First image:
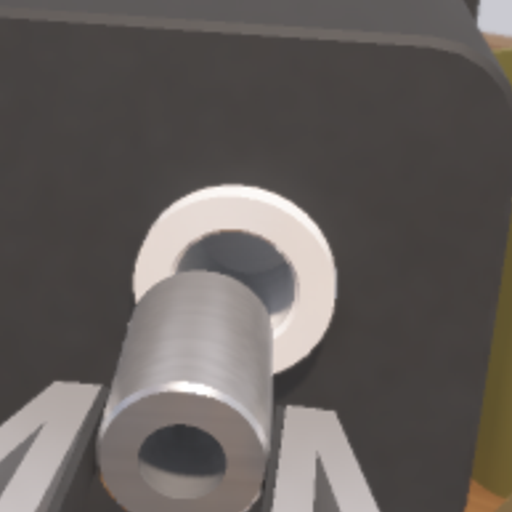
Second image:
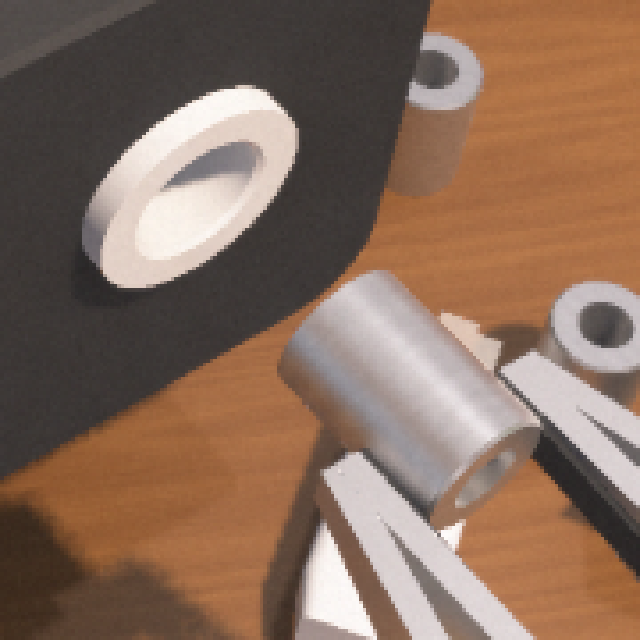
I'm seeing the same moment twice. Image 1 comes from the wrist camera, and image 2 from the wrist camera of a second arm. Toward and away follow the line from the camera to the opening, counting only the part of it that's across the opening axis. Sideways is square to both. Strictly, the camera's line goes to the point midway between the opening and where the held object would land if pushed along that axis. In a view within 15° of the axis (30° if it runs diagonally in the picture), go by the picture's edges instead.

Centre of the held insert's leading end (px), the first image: x=201, y=336
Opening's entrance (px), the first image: x=233, y=290
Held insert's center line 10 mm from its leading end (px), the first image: x=192, y=395
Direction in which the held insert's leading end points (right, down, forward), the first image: [0.05, -0.35, 0.93]
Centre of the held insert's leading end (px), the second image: x=335, y=326
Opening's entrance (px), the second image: x=200, y=200
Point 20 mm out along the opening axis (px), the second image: x=329, y=347
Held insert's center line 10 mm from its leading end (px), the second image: x=412, y=404
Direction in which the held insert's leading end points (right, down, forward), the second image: [-0.58, -0.65, 0.49]
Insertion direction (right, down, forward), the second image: [-0.54, -0.67, 0.52]
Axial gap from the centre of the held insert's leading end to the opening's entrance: 21 mm
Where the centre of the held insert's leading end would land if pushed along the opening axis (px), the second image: x=196, y=169
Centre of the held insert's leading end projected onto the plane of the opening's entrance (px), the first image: x=225, y=244
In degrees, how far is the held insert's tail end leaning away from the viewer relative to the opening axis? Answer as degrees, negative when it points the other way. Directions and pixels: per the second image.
+2
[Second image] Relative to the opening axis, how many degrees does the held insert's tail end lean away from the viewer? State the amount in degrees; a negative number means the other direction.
+2
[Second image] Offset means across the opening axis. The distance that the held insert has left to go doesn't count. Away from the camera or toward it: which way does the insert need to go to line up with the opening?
away
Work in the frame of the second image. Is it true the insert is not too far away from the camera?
Yes
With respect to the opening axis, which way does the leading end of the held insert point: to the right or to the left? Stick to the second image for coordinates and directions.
Left
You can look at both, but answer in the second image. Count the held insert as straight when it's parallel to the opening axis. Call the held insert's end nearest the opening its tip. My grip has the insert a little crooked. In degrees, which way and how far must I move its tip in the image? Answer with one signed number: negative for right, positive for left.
-3°
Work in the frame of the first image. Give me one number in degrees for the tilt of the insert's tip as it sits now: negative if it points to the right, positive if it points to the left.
+3°
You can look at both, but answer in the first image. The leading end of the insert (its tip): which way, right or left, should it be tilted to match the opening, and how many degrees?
Right, 3°
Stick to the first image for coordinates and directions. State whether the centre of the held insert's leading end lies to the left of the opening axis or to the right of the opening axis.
Left
